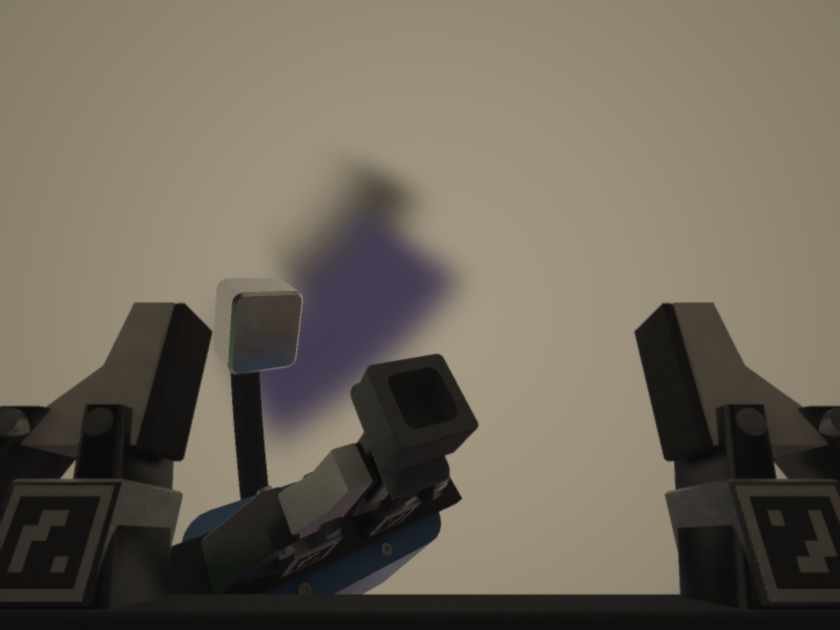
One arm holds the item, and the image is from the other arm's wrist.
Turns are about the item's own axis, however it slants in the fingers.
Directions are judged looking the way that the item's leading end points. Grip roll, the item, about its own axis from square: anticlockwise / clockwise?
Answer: anticlockwise
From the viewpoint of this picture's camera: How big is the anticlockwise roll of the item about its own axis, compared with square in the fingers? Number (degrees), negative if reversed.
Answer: -4
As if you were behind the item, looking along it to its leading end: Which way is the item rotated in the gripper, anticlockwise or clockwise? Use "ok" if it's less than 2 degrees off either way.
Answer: anticlockwise
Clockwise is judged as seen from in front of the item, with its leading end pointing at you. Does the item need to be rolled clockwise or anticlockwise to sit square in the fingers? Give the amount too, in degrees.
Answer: anticlockwise, 4 degrees
